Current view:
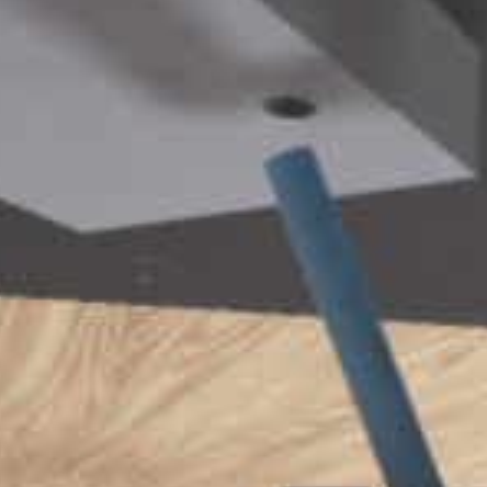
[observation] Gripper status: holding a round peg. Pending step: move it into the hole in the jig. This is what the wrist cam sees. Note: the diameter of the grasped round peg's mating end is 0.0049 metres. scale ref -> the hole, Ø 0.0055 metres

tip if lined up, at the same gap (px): (285, 175)
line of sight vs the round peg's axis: 71 degrees
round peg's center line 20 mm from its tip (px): (363, 352)
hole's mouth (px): (289, 108)
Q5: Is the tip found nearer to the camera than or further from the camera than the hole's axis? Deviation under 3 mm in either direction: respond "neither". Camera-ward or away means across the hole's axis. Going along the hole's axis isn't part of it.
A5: nearer
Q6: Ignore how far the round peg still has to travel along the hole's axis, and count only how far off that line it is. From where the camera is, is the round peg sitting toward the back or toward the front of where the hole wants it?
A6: front
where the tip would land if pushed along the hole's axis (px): (292, 89)
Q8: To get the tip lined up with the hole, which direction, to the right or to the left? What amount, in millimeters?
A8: 0 mm
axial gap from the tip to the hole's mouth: 7 mm
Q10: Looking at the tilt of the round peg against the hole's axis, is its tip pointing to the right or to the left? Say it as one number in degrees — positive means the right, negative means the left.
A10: -22
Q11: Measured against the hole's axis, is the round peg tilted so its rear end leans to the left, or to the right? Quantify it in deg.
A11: right, 22 degrees
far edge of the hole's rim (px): (288, 118)
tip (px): (288, 158)
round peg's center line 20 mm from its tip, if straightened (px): (277, 365)
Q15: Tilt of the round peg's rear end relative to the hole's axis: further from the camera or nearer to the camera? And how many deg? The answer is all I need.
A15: 0 degrees
